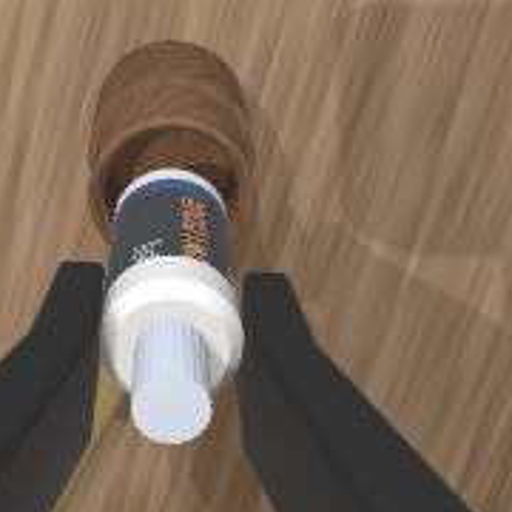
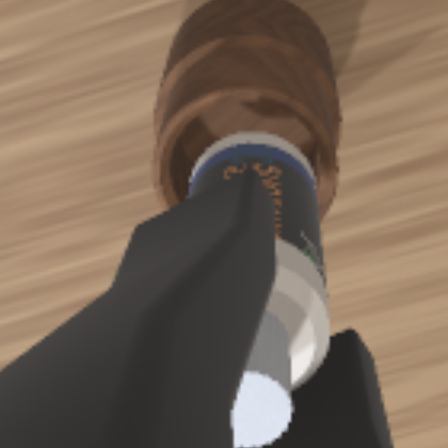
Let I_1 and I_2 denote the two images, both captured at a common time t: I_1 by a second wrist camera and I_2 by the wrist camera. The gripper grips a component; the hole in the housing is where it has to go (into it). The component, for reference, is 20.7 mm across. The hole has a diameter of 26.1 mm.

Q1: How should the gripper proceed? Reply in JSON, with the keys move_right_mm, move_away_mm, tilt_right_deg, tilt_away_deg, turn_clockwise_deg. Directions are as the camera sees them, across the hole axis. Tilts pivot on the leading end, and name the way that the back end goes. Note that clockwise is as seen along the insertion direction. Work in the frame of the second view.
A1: {"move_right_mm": -1.4, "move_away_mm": 0.8, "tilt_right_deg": 0, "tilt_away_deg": 0, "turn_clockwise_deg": 0}
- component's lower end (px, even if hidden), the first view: (170, 216)
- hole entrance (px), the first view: (171, 197)
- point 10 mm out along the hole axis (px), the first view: (171, 221)
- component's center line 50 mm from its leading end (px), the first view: (171, 393)
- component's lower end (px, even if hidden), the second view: (253, 183)
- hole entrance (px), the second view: (245, 174)
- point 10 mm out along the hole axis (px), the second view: (243, 204)
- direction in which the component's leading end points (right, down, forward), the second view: [0.01, -0.27, 0.96]
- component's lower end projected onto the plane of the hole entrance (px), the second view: (253, 170)
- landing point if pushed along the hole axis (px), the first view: (170, 204)
